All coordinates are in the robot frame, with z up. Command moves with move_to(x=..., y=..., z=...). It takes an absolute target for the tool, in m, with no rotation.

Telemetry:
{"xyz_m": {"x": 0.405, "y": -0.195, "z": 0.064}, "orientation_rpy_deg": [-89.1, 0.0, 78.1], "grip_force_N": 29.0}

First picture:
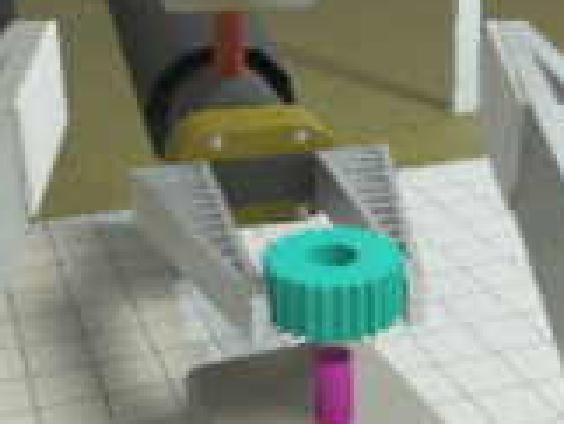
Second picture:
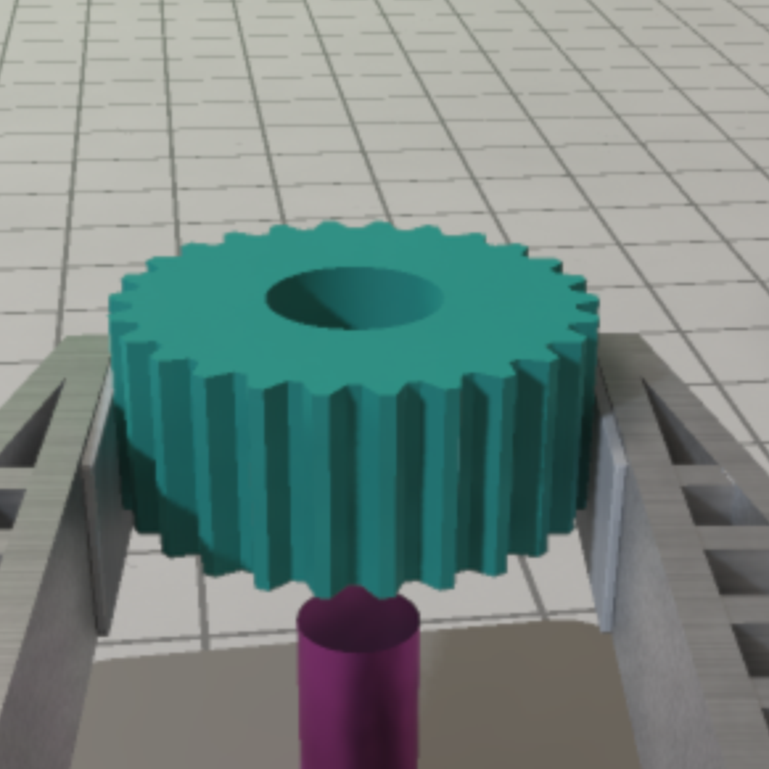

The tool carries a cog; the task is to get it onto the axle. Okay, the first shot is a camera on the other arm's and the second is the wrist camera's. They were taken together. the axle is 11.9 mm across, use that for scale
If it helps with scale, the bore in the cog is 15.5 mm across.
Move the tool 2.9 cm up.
move_to(x=0.405, y=-0.195, z=0.093)
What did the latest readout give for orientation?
[-89.1, 0.0, 78.1]
